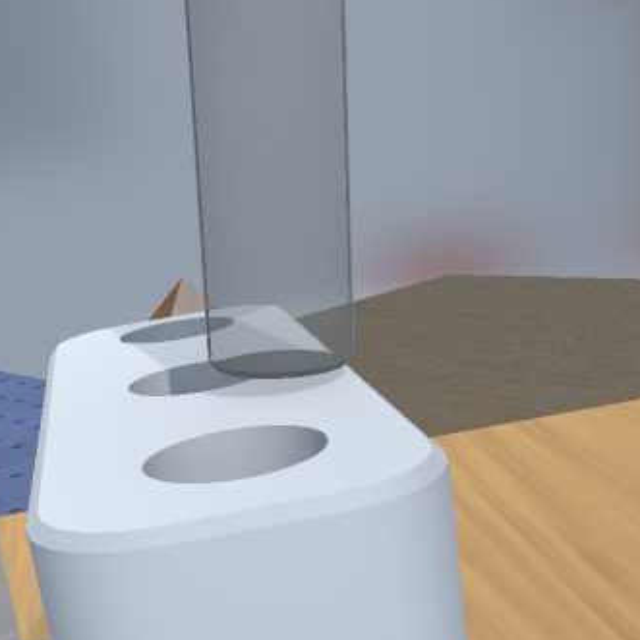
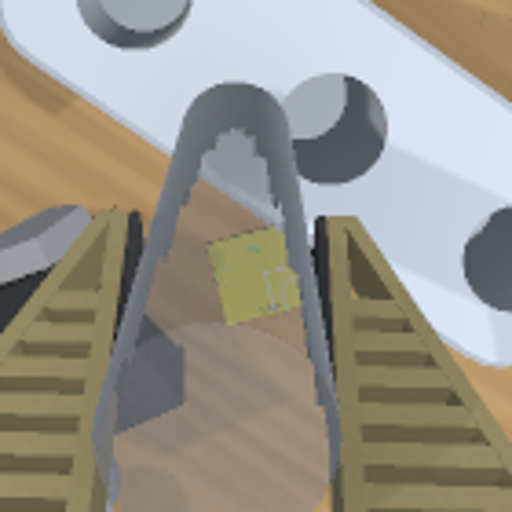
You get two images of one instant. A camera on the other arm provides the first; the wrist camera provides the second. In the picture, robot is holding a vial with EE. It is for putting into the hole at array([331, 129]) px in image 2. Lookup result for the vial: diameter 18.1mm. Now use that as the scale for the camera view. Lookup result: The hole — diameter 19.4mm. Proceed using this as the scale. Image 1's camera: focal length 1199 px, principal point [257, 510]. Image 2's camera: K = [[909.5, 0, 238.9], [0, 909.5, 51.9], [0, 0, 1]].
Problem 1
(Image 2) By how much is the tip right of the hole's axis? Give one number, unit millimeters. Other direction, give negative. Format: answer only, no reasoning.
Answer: -16.6
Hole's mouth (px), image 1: [198, 376]
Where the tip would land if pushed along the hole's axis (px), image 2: [234, 130]
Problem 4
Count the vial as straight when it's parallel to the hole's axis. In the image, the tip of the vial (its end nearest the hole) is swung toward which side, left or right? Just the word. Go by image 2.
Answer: right
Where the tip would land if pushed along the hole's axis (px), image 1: [284, 383]
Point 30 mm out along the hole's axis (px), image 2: [367, 170]
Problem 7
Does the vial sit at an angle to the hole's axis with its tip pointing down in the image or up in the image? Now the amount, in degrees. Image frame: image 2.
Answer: Up, 4 degrees
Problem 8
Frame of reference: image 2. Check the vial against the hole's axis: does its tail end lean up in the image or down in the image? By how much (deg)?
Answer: Down, 4 degrees
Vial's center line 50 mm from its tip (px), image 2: [228, 247]
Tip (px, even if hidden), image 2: [235, 133]
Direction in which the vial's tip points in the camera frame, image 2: [0.01, -0.17, 0.99]
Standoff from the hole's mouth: 2.6 mm
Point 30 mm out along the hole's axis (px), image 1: [160, 147]
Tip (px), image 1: [281, 363]
